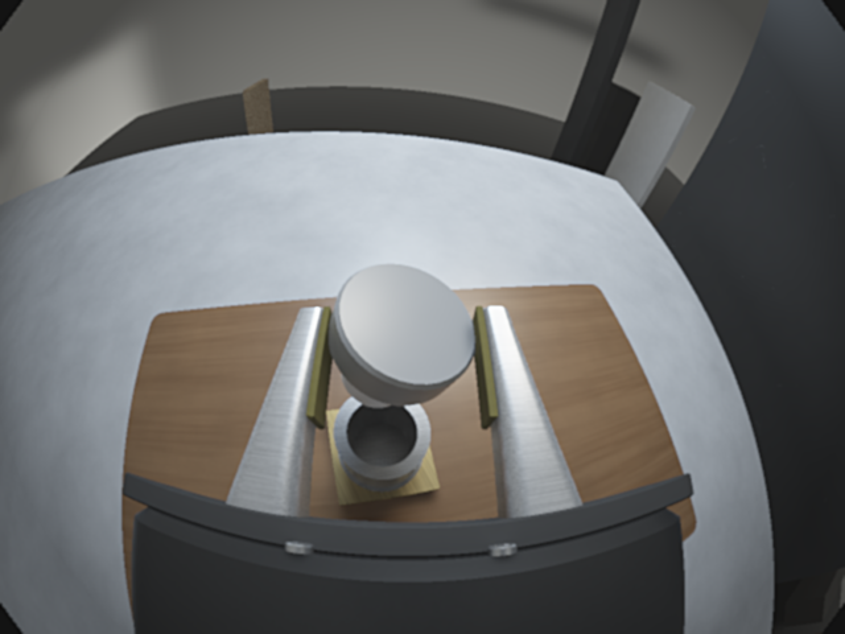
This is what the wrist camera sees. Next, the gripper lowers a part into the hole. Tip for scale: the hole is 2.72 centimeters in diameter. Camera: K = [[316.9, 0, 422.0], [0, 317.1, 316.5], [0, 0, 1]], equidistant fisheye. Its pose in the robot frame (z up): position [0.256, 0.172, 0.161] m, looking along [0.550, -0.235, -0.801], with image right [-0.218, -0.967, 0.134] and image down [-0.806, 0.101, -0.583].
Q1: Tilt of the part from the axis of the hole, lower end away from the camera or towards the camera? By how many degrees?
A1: 1 deg towards

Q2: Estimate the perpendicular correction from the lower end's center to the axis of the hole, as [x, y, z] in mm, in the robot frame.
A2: [-13.2, -0.7, 0.0]

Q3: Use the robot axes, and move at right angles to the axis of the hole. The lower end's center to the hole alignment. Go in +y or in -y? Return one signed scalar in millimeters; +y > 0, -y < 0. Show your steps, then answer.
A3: Move right ≈ 3.2 mm, along [-0.19, -0.98, 0.00]
Move away from the camera ≈ -12.8 mm, along [0.98, -0.19, 0.00]
y: 3.2 × -0.98 + -12.8 × -0.19 = -0.7 mm
Answer: -0.7

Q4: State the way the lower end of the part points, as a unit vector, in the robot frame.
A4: [0.04, 0.25, -0.97]

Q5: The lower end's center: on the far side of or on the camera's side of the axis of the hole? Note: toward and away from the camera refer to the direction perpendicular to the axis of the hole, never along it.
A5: Far side

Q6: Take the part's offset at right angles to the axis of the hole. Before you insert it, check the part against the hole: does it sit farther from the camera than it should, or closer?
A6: Farther

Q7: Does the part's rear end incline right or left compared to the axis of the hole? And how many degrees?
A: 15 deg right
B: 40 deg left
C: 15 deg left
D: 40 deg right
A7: A

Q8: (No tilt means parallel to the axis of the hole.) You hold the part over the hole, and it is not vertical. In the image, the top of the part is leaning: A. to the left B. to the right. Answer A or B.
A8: B

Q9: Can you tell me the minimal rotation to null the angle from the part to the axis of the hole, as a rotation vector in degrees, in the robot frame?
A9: [-15, 2, 0]

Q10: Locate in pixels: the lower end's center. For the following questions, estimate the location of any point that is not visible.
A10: (374, 375)

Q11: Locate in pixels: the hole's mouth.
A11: (382, 431)

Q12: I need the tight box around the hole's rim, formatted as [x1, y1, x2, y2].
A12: [346, 398, 417, 466]

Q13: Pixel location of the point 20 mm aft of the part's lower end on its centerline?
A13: (393, 345)

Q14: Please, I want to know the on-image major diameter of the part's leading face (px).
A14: 68

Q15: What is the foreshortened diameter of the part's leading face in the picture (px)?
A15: 59

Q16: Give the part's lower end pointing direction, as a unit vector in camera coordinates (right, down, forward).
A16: [-0.38, 0.56, 0.73]

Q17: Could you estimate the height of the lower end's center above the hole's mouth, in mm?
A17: 23.0

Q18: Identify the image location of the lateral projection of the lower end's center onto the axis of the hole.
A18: (383, 412)

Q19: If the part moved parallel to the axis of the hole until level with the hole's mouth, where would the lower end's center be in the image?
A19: (374, 400)
